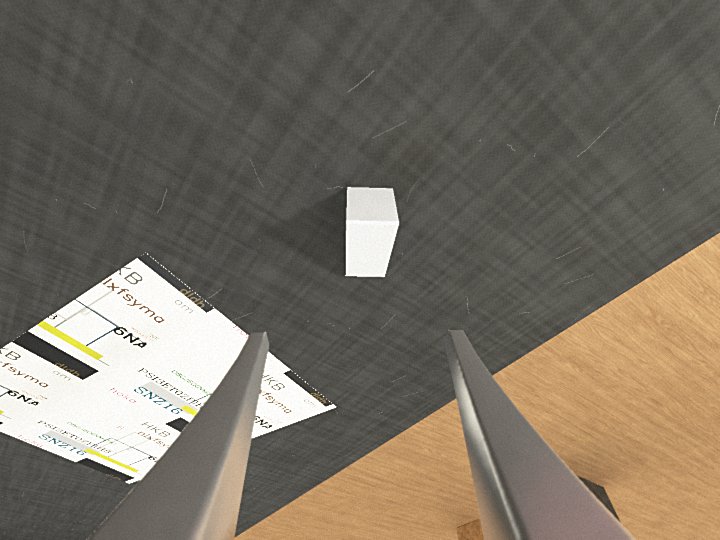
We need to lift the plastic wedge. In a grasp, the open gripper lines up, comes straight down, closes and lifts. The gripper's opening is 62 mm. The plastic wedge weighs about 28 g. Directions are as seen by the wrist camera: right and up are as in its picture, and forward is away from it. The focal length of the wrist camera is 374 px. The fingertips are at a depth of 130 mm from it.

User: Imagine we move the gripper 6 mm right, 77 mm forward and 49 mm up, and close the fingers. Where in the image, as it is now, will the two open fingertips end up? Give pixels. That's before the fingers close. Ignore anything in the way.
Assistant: (313, 224) and (425, 223)

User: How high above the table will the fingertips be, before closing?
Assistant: 14 mm

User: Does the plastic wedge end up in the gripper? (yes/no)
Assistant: yes

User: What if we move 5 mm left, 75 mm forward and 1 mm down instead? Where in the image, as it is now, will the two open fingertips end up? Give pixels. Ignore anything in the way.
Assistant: (292, 315) and (405, 313)

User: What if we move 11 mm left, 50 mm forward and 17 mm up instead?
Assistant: (269, 284) and (398, 283)
